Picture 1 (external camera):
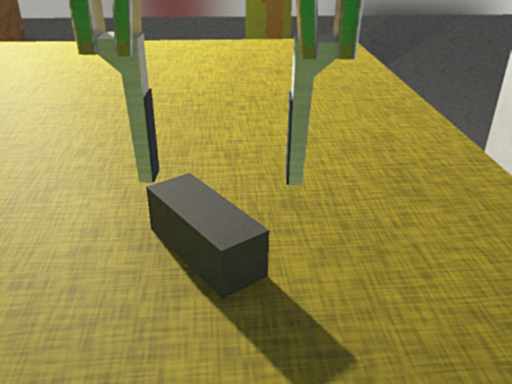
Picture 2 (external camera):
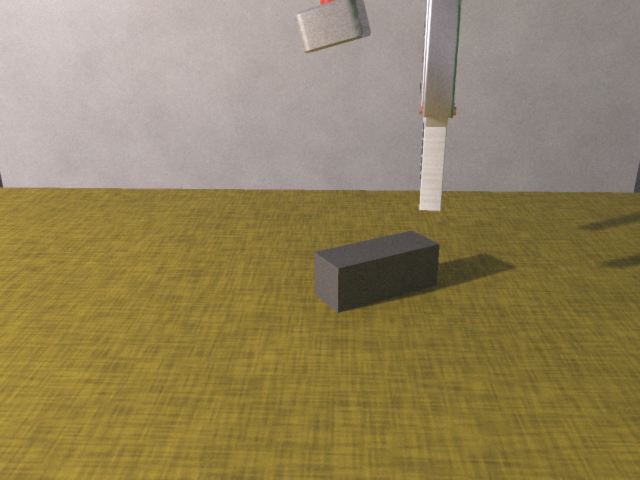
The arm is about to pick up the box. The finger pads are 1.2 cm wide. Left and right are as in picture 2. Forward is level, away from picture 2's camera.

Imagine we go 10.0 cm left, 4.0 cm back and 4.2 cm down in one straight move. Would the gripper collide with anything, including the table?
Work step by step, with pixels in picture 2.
Path of the gripper's tip: (429, 192) to (273, 276)
Height above the table: 6.7 cm to 2.5 cm
Nothing is in the way.
Answer: No.
